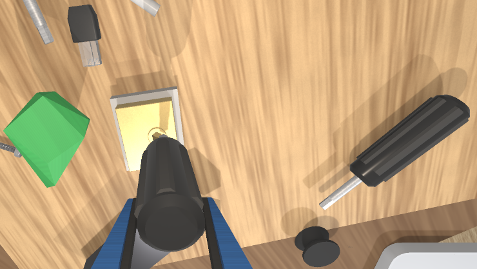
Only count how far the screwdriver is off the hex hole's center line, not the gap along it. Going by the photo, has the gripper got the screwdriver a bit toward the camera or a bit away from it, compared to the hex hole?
A bit toward the camera, 1 mm.
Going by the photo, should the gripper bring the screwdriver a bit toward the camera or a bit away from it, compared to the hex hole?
A bit away from the camera, 1 mm.
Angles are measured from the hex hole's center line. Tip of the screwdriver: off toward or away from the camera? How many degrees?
Away, 6°
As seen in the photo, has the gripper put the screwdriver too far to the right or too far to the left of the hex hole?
It has put it too far to the right.
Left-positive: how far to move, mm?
5 mm
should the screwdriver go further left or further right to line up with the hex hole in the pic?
further left
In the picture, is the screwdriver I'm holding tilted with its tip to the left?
Yes
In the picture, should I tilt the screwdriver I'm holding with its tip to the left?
No
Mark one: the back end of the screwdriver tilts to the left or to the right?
right
